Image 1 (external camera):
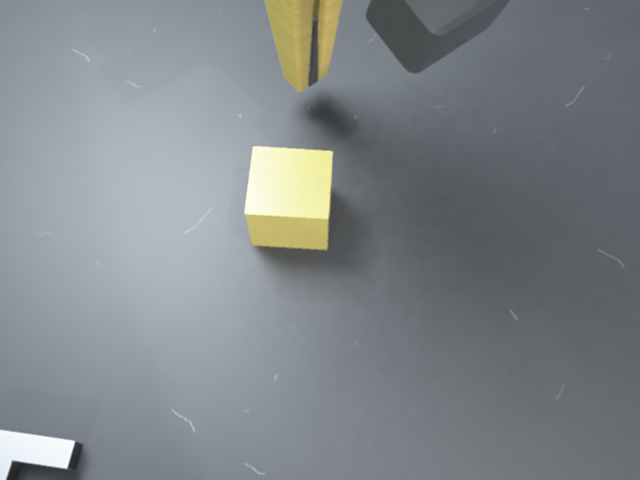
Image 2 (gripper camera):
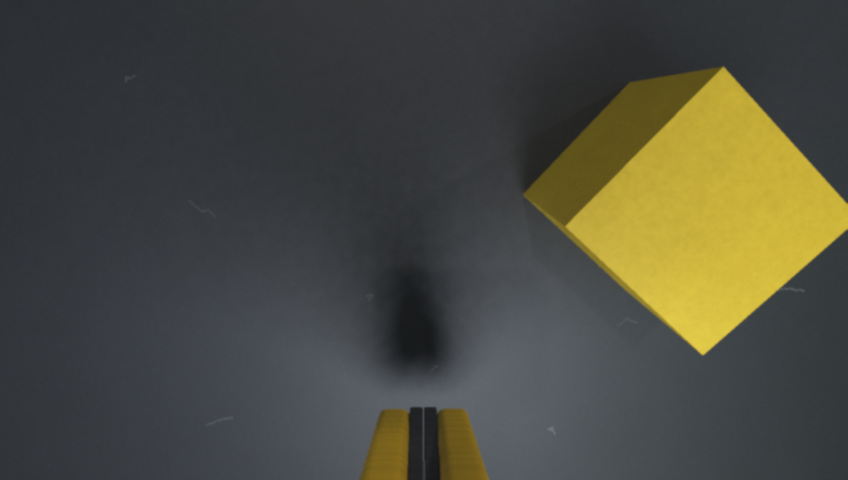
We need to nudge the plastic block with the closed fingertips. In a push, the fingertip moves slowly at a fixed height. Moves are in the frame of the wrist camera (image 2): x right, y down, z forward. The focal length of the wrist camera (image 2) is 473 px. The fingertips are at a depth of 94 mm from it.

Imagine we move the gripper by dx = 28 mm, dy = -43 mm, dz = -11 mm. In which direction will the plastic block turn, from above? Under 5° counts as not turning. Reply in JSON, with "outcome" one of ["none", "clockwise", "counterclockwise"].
{"outcome": "clockwise"}
